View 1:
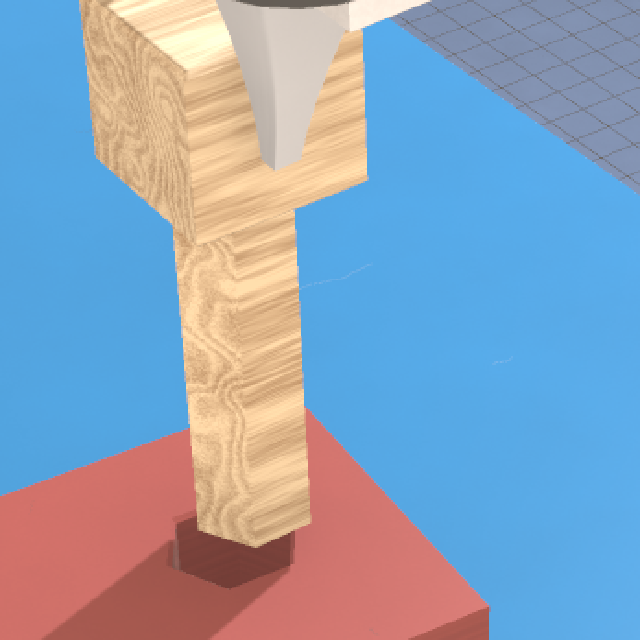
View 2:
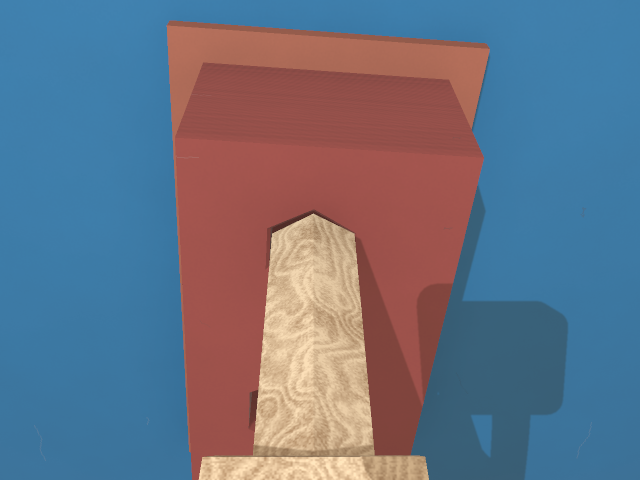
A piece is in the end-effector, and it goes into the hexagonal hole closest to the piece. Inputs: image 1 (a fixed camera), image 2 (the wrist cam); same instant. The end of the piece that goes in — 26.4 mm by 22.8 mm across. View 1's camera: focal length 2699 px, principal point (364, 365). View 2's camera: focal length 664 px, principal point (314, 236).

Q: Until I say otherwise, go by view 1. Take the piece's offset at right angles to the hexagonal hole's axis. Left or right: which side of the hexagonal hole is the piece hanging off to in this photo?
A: right
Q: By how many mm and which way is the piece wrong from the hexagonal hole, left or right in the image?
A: 5 mm right
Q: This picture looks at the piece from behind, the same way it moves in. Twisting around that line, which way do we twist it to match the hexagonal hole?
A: Clockwise.
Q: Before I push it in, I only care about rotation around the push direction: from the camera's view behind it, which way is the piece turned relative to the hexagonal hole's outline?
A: Counterclockwise
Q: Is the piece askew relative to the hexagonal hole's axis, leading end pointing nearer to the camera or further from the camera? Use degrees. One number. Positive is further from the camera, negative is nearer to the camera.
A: 0
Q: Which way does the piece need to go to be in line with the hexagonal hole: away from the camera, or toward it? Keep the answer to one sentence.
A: It needs to go toward the camera.
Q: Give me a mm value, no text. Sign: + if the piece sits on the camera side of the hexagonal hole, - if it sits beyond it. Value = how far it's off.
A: -2
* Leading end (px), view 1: (253, 510)
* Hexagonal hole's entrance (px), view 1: (231, 540)
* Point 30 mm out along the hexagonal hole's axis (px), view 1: (223, 426)
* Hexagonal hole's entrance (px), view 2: (310, 251)
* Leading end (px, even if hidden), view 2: (313, 250)
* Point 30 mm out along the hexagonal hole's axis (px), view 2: (310, 320)
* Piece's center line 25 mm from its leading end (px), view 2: (313, 308)
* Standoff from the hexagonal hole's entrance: 6 mm
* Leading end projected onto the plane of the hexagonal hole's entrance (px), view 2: (313, 237)
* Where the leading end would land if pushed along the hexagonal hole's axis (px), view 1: (255, 533)
